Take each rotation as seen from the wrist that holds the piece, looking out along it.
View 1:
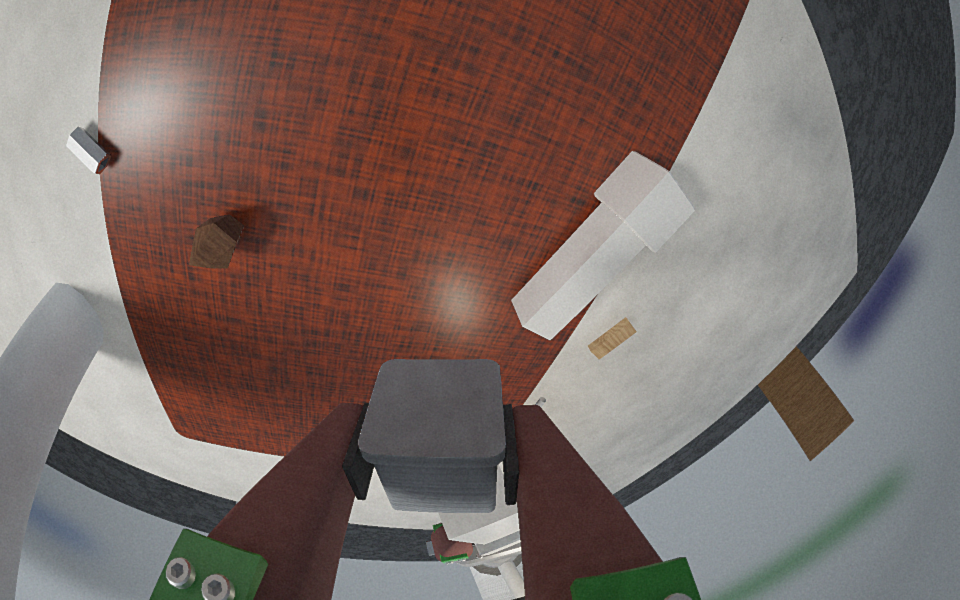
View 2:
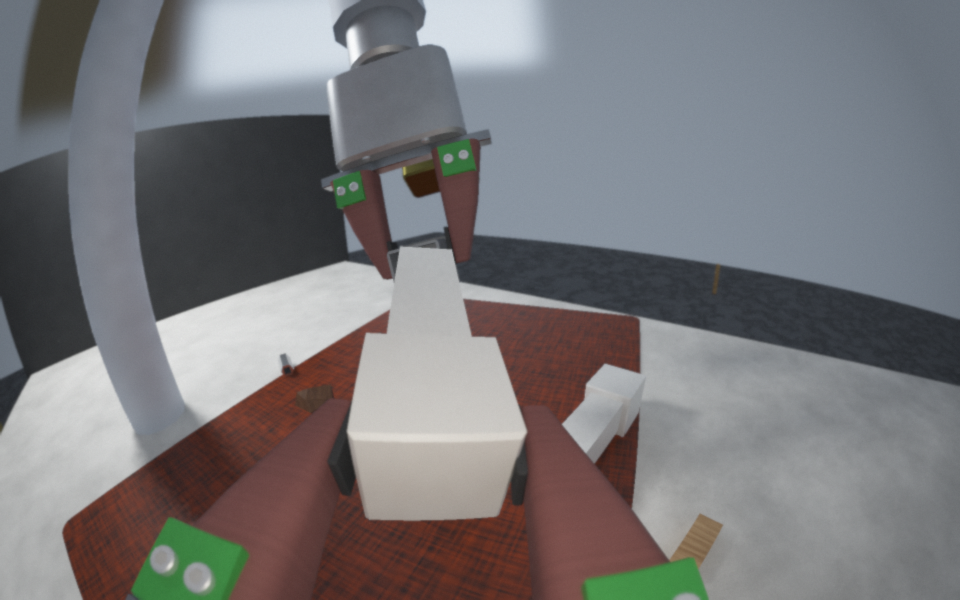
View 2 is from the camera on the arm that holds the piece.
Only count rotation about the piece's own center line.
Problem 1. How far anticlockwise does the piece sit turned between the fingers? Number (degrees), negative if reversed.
-7

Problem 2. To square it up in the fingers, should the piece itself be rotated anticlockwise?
Yes

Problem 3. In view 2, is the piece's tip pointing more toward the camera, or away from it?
Away
